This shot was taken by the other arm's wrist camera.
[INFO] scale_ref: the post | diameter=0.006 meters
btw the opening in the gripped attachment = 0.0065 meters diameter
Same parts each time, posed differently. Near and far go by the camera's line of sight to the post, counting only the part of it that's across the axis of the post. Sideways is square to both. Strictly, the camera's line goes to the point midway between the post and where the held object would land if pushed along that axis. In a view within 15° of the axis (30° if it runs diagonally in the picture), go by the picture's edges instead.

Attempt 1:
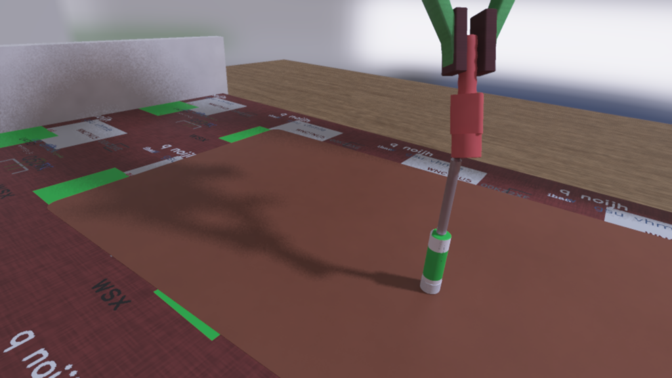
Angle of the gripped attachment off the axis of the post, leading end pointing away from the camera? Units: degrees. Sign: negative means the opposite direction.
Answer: -17.0

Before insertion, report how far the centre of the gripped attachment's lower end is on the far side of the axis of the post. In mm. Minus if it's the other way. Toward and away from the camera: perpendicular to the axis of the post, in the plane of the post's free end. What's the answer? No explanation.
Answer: -3.7

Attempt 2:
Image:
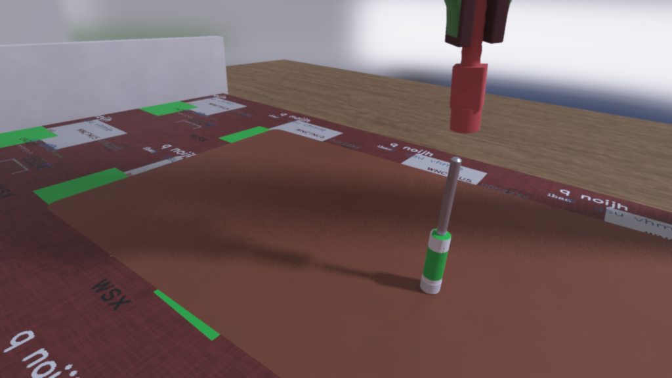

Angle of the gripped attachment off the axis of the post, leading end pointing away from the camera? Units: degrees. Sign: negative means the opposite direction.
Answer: +3.0

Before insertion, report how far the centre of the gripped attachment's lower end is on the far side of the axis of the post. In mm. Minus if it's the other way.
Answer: +1.4

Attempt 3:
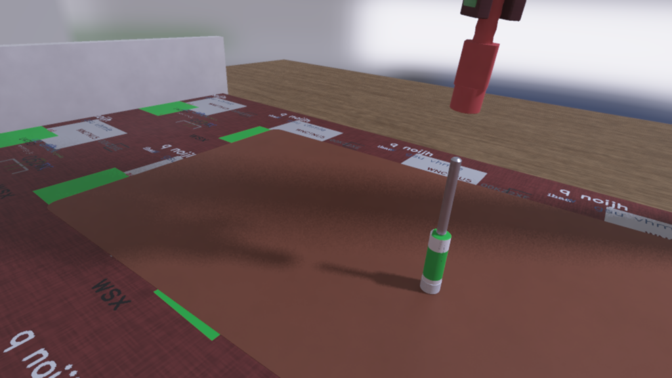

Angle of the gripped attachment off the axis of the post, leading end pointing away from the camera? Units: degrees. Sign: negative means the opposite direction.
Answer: +2.8

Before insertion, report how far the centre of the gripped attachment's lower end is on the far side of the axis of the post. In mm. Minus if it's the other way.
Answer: -0.8

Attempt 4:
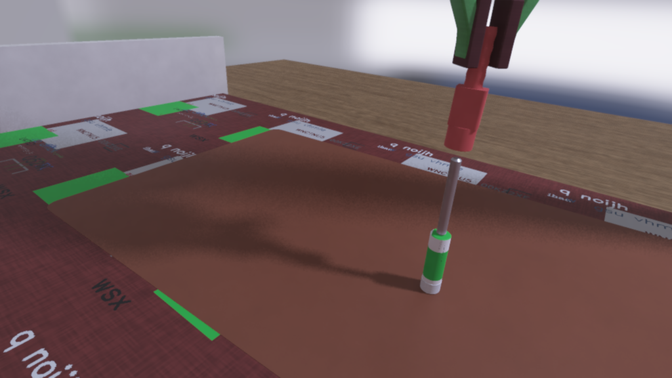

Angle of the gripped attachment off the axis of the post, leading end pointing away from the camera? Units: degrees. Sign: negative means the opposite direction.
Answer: -2.0

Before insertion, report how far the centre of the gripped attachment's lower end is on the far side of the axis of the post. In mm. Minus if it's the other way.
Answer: +4.0

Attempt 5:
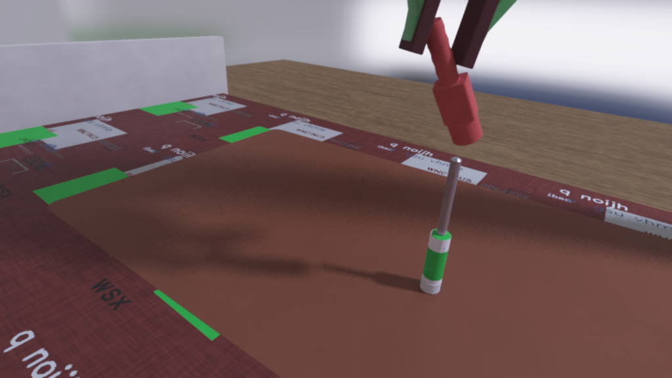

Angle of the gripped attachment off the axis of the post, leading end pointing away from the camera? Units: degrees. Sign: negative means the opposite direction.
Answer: +17.8

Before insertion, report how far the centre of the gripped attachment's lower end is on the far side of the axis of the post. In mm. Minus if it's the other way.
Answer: -4.8

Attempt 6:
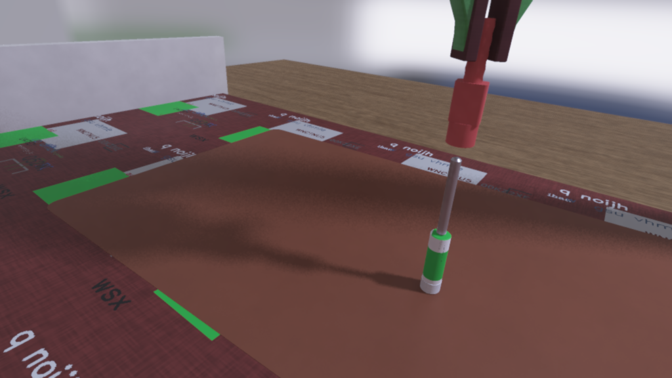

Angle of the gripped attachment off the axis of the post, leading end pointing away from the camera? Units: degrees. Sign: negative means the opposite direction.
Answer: 0.0

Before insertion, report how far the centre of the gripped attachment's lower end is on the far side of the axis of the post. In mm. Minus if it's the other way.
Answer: 0.0

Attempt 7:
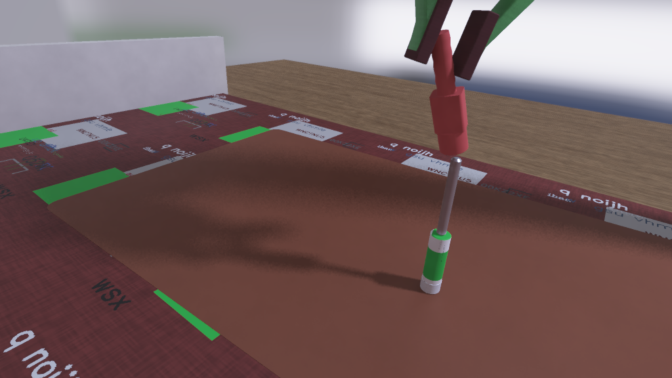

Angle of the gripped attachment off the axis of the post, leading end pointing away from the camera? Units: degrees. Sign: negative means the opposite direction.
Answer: +11.3

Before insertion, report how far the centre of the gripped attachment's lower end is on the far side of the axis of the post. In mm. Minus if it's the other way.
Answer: +0.7
